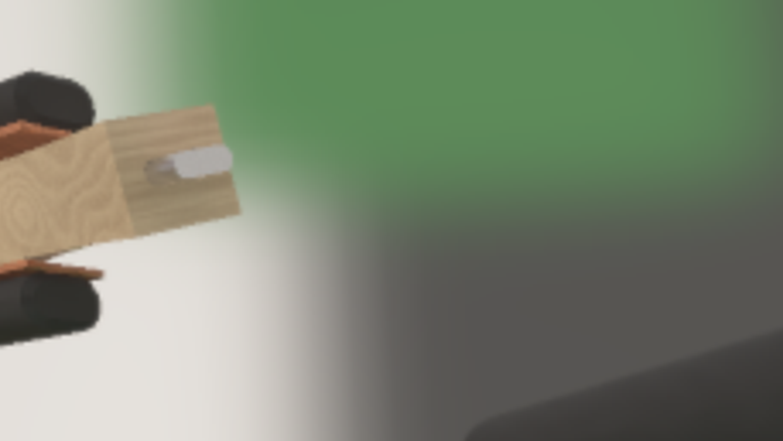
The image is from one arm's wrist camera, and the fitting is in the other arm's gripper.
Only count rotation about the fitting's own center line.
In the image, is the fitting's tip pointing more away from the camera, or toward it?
Toward

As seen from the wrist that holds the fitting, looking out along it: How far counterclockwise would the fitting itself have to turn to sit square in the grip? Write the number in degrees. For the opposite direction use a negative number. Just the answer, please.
+18
